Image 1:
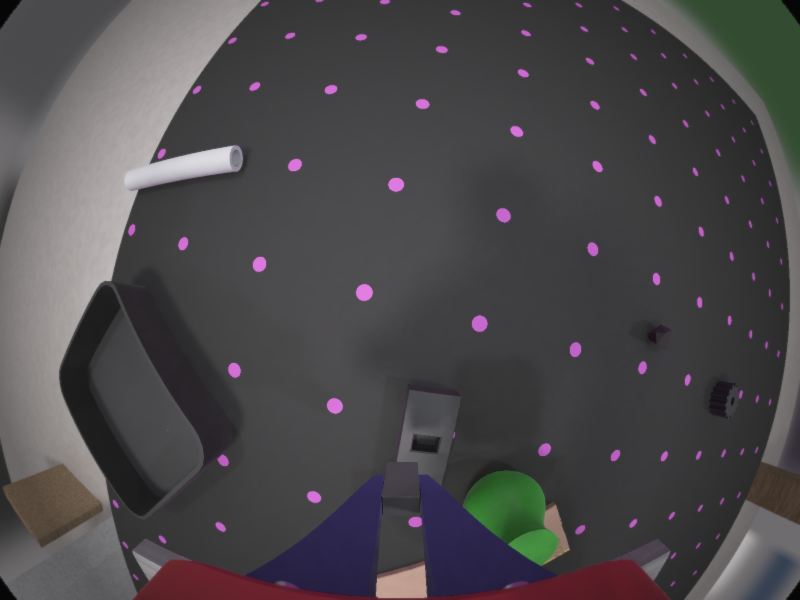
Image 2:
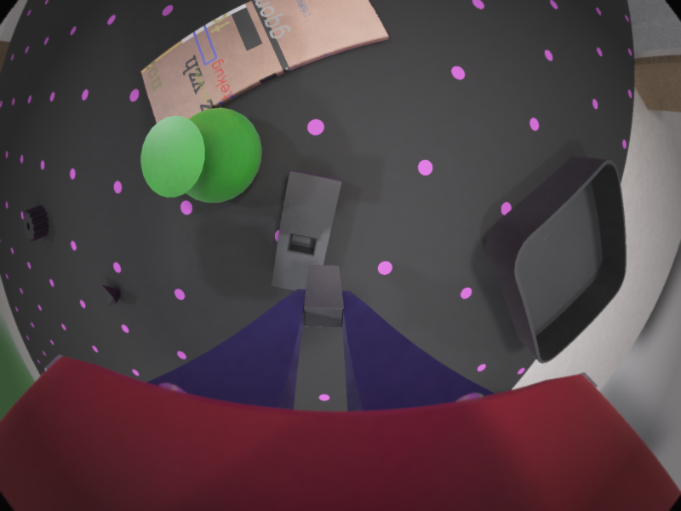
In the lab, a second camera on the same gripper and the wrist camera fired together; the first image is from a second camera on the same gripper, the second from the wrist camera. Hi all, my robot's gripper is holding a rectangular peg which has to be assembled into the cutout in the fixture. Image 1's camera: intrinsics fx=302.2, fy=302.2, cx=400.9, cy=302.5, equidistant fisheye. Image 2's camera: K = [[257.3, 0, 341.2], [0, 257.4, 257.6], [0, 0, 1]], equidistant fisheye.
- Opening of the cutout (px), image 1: (425, 444)
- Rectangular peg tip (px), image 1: (402, 470)
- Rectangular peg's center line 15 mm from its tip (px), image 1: (401, 488)
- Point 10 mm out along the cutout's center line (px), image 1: (427, 453)
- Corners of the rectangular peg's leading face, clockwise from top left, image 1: (387, 461), (417, 461), (417, 478), (387, 477)
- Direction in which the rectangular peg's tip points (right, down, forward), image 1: [0.02, 0.11, 0.99]
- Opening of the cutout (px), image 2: (302, 245)
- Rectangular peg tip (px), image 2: (323, 273)
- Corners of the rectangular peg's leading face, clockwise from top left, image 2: (308, 264), (338, 265), (337, 281), (308, 281)
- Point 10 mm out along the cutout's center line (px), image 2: (299, 252)
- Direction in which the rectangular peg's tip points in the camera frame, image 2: [-0.06, -0.42, 0.90]
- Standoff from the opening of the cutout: 28 mm
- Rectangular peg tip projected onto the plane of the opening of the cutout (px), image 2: (325, 248)
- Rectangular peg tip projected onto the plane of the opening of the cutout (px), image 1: (401, 442)

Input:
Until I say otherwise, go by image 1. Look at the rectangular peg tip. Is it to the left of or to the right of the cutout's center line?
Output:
Left

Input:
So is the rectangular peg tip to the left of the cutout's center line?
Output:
Yes

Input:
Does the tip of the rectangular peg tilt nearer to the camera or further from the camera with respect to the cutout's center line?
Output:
Further

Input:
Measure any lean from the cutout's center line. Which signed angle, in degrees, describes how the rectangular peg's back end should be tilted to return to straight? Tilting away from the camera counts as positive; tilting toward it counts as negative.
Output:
+4°

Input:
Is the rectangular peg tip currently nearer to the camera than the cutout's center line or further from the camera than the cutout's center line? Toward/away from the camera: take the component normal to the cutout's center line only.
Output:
Nearer

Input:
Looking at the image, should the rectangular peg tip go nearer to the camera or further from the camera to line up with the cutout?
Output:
Further

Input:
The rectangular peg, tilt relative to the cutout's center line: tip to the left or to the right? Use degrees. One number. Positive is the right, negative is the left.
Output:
1

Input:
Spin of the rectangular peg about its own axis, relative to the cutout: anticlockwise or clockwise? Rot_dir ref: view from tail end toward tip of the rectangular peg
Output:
Anticlockwise

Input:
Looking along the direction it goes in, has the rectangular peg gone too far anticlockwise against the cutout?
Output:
Yes
